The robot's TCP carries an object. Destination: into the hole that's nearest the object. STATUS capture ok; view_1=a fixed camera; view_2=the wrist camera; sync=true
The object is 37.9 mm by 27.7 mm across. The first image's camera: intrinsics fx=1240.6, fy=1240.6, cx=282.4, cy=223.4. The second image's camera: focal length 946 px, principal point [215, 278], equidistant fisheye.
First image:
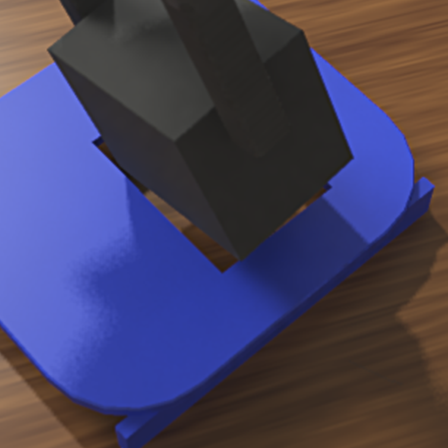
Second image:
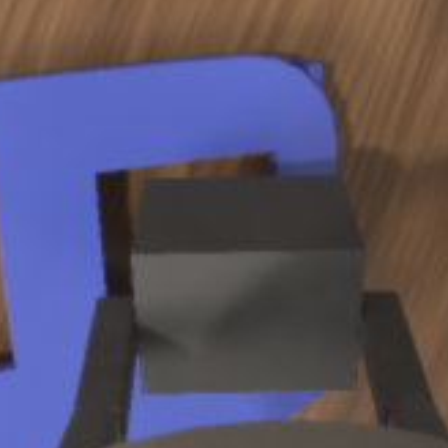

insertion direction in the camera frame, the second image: [-0.34, -0.31, 0.89]
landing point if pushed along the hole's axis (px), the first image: [232, 191]
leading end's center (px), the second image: [243, 240]
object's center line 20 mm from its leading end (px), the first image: [195, 89]
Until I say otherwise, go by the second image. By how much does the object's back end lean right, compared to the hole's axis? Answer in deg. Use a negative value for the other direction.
-19.3
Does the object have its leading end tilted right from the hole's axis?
yes
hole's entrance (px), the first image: [211, 164]
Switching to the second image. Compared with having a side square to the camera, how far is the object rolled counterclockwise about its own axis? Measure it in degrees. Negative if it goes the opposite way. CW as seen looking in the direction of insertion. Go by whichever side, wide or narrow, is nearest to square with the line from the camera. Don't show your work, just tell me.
-2.9
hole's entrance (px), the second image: [192, 228]
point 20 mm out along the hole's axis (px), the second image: [226, 256]
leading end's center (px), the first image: [233, 163]
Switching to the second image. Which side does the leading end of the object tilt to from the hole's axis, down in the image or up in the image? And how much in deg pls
9.3° up
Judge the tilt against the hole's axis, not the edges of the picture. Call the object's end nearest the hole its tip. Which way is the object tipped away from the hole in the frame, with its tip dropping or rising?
rising
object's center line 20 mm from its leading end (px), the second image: [246, 290]
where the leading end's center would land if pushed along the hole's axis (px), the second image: [225, 227]
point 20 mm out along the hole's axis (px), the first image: [210, 105]
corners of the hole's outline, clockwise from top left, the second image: [94, 172], [277, 149], [280, 278], [106, 308]
